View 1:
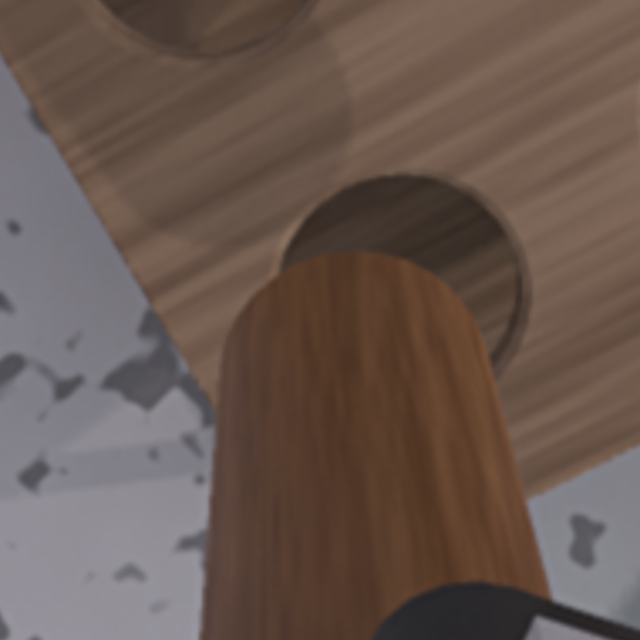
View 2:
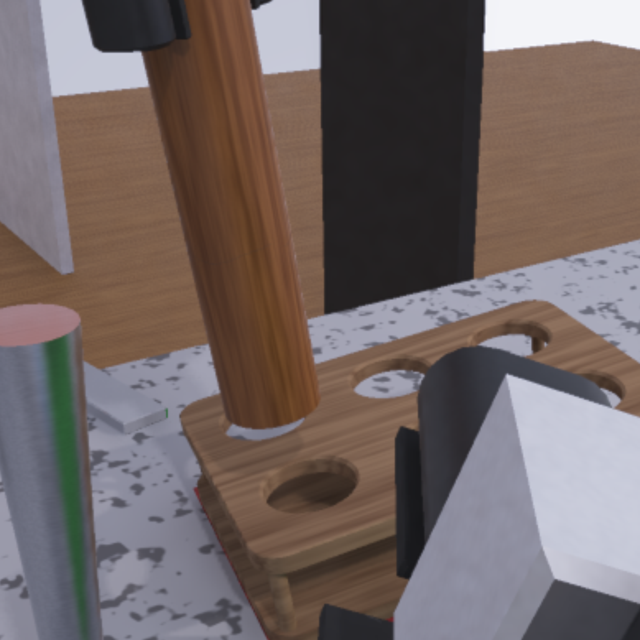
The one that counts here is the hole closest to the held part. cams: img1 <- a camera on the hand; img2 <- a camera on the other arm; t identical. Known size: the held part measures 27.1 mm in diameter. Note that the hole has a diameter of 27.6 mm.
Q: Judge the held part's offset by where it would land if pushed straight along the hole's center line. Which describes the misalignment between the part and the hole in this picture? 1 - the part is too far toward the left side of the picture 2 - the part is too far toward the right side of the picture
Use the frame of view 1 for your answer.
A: 1
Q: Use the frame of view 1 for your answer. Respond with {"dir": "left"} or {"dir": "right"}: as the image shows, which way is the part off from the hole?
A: {"dir": "left"}
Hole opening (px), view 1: (399, 299)
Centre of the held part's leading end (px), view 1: (353, 384)
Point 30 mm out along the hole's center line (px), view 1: (414, 393)
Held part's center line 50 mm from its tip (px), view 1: (374, 603)
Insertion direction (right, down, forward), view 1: [-0.01, -0.48, 0.88]
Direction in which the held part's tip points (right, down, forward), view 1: [-0.01, -0.48, 0.88]
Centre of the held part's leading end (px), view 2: (272, 403)
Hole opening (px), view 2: (309, 482)
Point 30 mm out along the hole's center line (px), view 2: (292, 393)
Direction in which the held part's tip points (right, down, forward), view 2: [0.12, 0.86, 0.49]
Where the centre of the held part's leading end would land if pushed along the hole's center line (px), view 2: (289, 483)
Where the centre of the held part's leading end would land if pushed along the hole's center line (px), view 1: (345, 300)
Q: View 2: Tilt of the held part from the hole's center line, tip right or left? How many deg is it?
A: 0 deg
